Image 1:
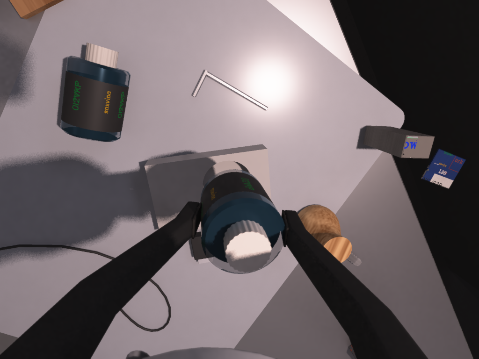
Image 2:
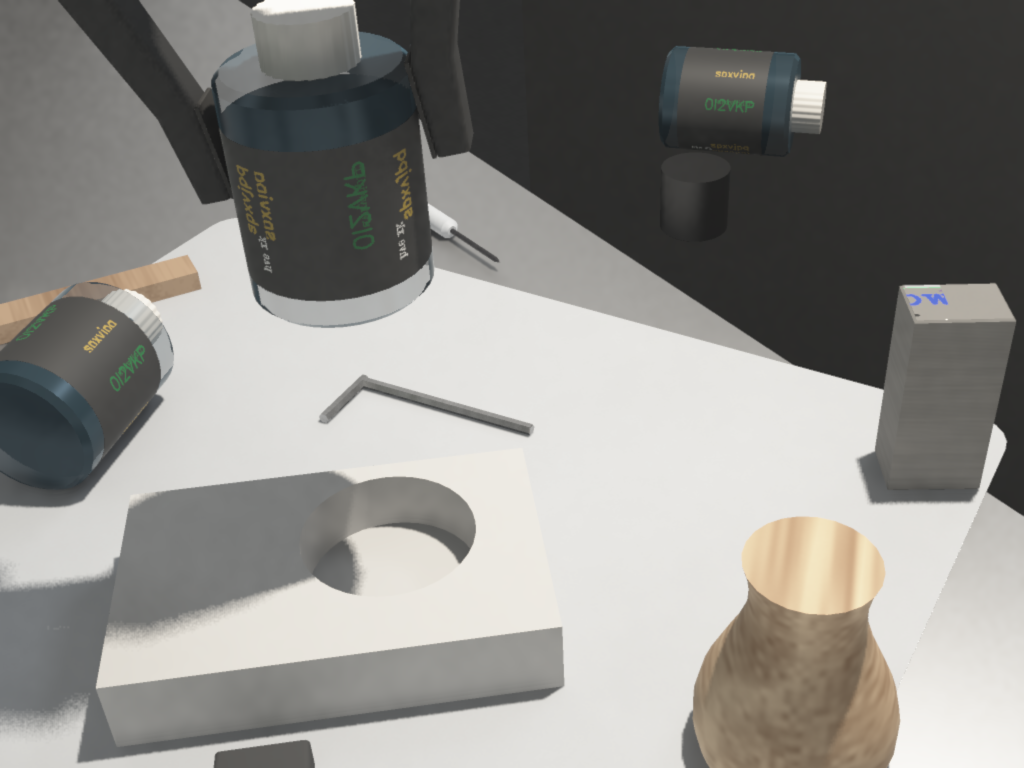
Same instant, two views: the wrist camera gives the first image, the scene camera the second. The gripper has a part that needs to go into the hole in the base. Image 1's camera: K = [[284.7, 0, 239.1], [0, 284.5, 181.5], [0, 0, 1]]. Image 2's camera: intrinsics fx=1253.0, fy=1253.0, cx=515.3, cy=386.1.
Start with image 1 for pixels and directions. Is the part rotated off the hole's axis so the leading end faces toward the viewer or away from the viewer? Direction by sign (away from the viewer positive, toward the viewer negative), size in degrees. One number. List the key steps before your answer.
If it were straight, the part would be seen about 24° from end-on
It's seen about 23° from end-on
Its tail end leans 24 - 23 = 1° toward the viewer, so its leading end points away from the viewer
Answer: 1
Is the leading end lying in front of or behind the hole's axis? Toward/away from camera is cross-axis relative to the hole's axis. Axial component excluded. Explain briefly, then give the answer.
Image 1: leading end at [232, 199], hole at [227, 184]
Image 2: leading end at [344, 283], hole at [387, 533]
Let g be the gap along the axis, d the offset away from image 1's camera, and s the offset to the right in image 1
s ≈ 0.1 mm
In image 1 it looks 10.3 mm out along the axis: 0.35 g + 0.94 d = 10.3
In image 2 it looks 61.4 mm out along the axis: 0.75 g - 0.66 d + 0.08 s = 61.4
Solving: g = 68.9 mm, d = -14.7 mm
Answer: in front
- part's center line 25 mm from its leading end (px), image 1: [237, 214]
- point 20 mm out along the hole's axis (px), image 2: [379, 475]
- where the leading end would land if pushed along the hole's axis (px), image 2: [376, 498]
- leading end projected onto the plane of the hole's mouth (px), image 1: [223, 170]
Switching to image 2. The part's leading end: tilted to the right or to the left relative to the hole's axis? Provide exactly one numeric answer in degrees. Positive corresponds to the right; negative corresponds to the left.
0
